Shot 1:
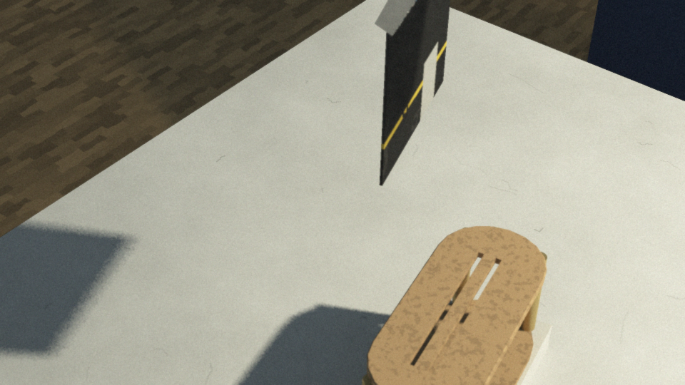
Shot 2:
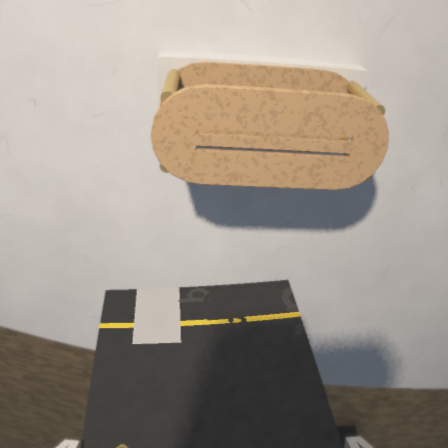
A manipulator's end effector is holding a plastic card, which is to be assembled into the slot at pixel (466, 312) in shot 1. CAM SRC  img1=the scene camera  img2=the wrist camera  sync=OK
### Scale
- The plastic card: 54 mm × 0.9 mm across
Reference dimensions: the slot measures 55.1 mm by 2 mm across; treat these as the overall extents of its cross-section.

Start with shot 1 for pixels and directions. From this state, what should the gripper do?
Swing the plastic card's tail end 4° away from the camera, pivoting on its tip. Turn it 4° clockwise, as seen from its tail end. Shift the plastic card 21.7 mm right and 34.3 mm toward the camera. Then guide it straight in.
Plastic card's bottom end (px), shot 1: (412, 131)
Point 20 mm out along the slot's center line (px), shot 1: (472, 264)
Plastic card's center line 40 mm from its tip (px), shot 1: (420, 23)
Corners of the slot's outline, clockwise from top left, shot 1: (495, 258), (501, 260), (433, 372), (427, 370)
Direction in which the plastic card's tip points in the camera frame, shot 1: [-0.02, 0.73, 0.69]
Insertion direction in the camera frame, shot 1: [-0.03, 0.77, 0.63]
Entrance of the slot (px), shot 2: (276, 135)
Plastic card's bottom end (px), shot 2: (197, 287)
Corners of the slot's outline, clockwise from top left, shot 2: (197, 129), (352, 137), (351, 142), (197, 134)
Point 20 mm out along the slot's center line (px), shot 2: (286, 160)
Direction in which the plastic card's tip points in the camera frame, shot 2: [-0.04, -0.42, 0.91]
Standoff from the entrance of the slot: 41.1 mm
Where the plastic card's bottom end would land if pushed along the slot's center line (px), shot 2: (199, 213)
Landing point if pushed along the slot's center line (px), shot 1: (404, 232)
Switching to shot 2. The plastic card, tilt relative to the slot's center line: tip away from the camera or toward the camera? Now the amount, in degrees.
0°
